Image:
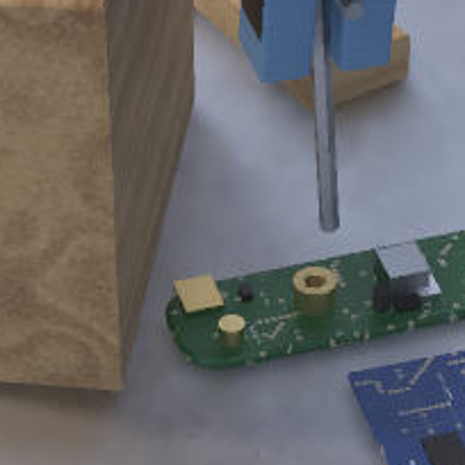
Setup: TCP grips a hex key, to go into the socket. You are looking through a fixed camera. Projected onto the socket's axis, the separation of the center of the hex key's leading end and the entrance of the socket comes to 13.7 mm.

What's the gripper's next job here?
Tilt the hex key's top 4° right, pivoting on its tip. Move the hex key 2.7 mm left and 0.6 mm to the near side. Then push it straight in.
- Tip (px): [329, 227]
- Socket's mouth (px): [315, 280]
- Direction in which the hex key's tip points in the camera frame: [0.15, 0.64, 0.76]
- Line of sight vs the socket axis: 51°
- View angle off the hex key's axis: 51°
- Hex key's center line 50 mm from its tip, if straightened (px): [337, 21]
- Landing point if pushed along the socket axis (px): [327, 278]
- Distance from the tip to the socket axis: 2.8 mm
